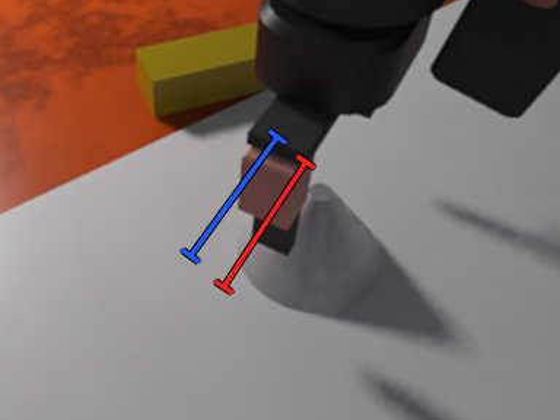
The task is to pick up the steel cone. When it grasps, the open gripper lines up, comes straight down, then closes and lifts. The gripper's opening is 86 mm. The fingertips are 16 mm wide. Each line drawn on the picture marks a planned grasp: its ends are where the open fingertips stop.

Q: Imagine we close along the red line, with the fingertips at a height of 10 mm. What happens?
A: It slips out of the fingers as they lift.
